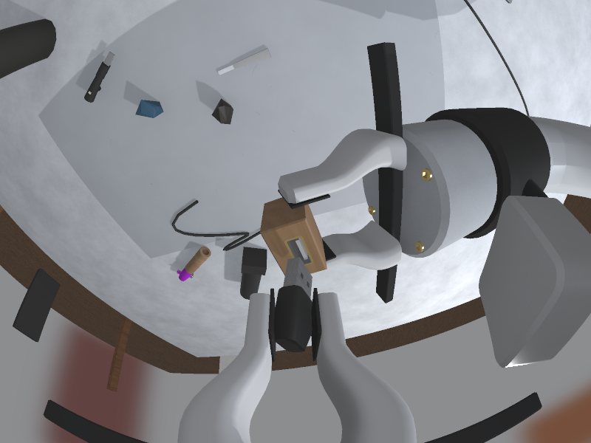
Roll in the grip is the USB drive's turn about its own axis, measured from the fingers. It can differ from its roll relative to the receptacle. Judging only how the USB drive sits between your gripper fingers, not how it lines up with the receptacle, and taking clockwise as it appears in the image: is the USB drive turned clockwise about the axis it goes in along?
No

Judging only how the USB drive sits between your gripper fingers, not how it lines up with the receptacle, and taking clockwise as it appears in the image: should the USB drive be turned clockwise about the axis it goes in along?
Yes

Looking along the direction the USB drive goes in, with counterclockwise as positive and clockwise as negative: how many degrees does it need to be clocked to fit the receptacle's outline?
-4°

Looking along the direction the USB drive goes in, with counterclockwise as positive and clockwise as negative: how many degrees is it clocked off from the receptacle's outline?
4°

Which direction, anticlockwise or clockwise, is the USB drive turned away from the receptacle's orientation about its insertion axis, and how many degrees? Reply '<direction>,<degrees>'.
anticlockwise,4

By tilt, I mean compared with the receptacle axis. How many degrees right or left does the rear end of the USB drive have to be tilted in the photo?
8° right.

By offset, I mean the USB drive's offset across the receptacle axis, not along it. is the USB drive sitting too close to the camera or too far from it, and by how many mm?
too far from the camera, 4 mm

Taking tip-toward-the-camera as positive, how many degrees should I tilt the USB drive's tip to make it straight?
-6 degrees

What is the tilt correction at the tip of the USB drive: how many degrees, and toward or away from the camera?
6° away from the camera

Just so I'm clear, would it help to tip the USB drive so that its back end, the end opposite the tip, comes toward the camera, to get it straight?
Yes
